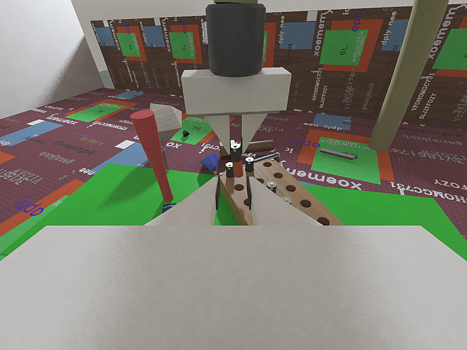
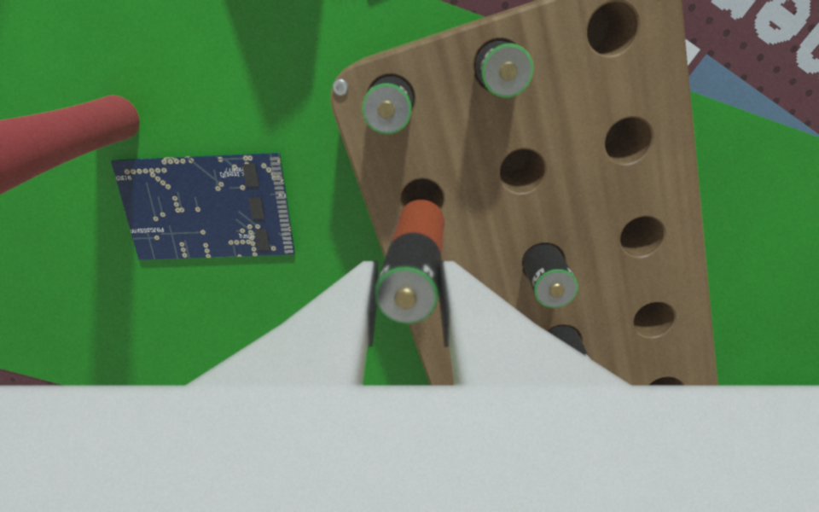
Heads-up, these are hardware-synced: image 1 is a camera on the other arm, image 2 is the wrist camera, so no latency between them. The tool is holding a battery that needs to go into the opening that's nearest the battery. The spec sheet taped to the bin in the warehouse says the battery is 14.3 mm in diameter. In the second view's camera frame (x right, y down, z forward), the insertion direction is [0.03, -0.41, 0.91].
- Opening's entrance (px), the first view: (239, 187)
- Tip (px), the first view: (238, 175)
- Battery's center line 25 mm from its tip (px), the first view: (237, 161)
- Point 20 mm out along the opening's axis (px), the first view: (238, 177)
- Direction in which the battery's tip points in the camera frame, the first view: [0.10, 0.79, 0.61]
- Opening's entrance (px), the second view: (422, 200)
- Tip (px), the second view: (421, 221)
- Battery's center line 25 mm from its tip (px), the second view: (414, 253)
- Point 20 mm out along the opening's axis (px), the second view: (421, 219)
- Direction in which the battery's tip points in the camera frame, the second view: [0.09, -0.40, 0.91]
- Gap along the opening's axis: 24 mm
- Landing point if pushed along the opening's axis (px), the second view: (421, 198)
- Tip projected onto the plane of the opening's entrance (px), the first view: (238, 187)

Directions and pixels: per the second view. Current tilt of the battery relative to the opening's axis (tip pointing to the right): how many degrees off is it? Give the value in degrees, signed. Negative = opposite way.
+4

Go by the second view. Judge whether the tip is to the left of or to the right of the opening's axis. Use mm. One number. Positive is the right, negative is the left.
0

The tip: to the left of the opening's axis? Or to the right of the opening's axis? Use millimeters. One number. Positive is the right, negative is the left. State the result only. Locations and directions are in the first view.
0
